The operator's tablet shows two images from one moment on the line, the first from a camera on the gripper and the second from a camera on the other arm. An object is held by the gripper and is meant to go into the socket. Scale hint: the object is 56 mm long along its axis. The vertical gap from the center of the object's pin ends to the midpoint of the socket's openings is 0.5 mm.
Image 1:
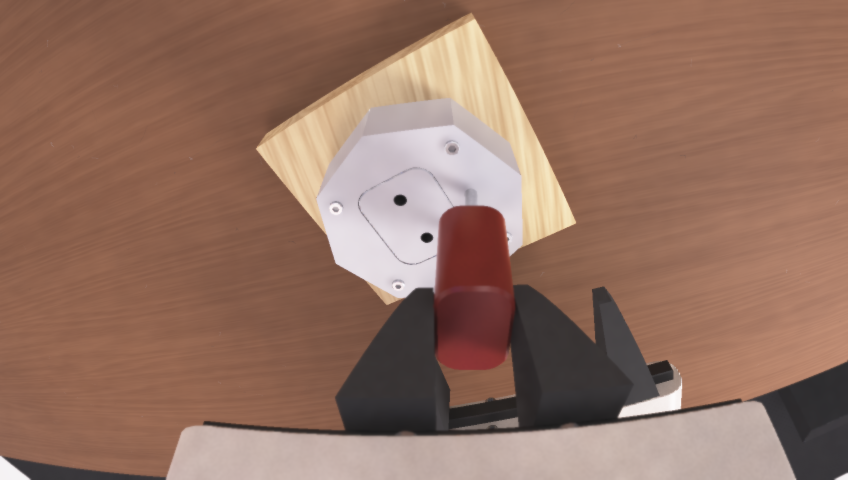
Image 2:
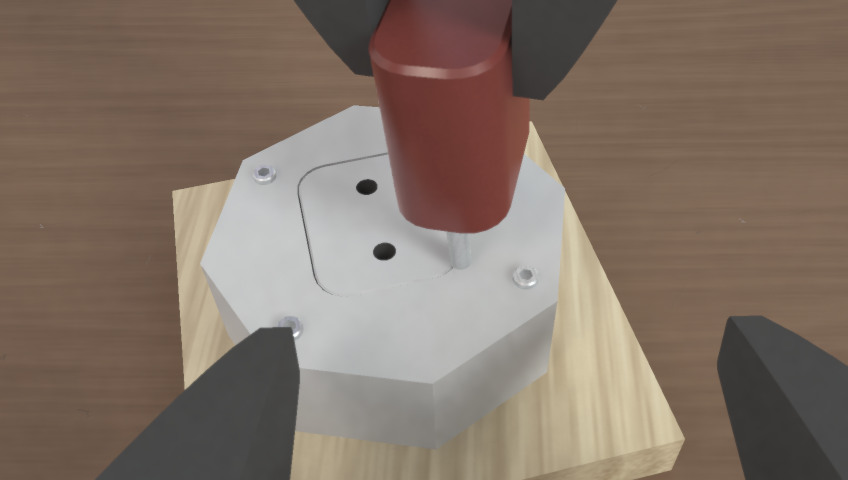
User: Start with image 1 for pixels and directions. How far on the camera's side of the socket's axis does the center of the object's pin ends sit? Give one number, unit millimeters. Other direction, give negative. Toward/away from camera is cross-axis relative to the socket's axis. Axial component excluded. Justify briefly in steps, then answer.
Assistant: Image 1: leading end at (470, 215), socket at (413, 219)
Image 2: leading end at (470, 227), socket at (375, 218)
Let g be the gap along the axis, d the offset away from image 1's camera, and s the offset to the right in image 1
s ≈ 20.6 mm
In image 1 it looks -2.4 mm out along the axis: 0.56 g + 0.82 d - 0.09 s = -2.4
In image 2 it looks -4.3 mm out along the axis: 0.66 g - 0.7 d - 0.26 s = -4.3
Solving: g = 0.5 mm, d = -1.0 mm
Final answer: 1.0
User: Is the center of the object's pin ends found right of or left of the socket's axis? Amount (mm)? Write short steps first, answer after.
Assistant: Leading end at (470, 215), socket at (413, 219)
Gap along the axis ≈ 0.5 mm
Pushed straight in, it lands at (470, 214)
Its miss has a component of 56.7 px right
Scale that way ≈ 2.75 px/mm
Offset = 56.7 / 2.75 = 20.6 mm
Final answer: 20.6 mm right
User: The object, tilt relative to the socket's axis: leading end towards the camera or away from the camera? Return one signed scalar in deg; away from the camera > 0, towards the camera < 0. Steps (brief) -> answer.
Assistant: If it were straight, the object would be seen about 34° from end-on
It's seen about 35° from end-on
Its back end leans 35 - 34 = 1° away from the camera, so its leading end points towards the camera
Final answer: -1
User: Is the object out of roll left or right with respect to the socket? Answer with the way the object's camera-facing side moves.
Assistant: right
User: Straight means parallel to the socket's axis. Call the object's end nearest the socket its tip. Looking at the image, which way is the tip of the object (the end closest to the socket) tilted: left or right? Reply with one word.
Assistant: right
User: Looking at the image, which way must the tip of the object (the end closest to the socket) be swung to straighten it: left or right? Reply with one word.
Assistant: left
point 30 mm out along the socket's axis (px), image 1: (411, 273)
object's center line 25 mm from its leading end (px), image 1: (471, 260)
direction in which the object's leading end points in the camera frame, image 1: [0.06, -0.62, 0.78]
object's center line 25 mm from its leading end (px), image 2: (463, 141)
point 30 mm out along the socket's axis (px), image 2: (362, 112)
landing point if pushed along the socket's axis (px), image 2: (470, 228)
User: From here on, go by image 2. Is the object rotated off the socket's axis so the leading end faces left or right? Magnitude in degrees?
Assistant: 4 deg right
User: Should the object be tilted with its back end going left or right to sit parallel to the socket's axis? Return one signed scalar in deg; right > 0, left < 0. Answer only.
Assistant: 4
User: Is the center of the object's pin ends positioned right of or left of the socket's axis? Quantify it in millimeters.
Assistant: 20.1 mm right
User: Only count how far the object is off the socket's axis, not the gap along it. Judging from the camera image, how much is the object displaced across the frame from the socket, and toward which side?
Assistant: 20.1 mm toward the right
